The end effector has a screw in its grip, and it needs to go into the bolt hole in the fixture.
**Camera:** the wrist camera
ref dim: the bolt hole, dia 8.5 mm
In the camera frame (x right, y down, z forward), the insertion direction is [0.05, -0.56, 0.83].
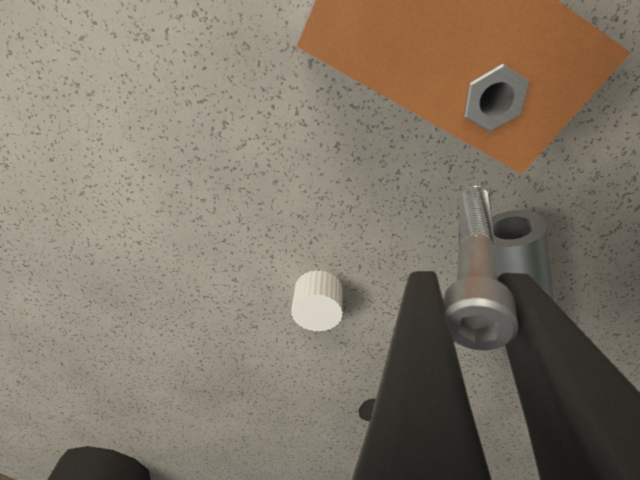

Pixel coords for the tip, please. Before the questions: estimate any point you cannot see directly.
(474, 197)
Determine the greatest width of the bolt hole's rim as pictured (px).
39 px
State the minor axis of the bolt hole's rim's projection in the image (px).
30 px
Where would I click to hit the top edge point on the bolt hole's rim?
(501, 82)
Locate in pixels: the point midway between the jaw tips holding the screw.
(463, 281)
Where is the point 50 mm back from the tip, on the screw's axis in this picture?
(478, 319)
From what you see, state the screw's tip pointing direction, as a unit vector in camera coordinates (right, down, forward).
[0.32, -0.53, 0.79]
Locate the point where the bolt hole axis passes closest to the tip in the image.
(501, 102)
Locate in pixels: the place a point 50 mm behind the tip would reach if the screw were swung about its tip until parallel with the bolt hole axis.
(558, 330)
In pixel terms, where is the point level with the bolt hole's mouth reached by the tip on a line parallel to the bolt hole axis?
(471, 193)
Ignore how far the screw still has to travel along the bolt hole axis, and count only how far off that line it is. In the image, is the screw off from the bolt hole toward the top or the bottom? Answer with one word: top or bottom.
bottom
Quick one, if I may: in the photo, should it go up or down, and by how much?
Up, 26 mm
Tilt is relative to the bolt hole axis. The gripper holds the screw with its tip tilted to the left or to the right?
The tip is tilted to the right.
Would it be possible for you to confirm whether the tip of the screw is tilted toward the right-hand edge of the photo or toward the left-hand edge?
It is tilted toward the right-hand edge.
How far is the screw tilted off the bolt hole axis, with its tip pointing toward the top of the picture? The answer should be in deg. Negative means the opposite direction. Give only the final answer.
0
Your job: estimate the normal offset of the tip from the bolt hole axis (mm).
26 mm
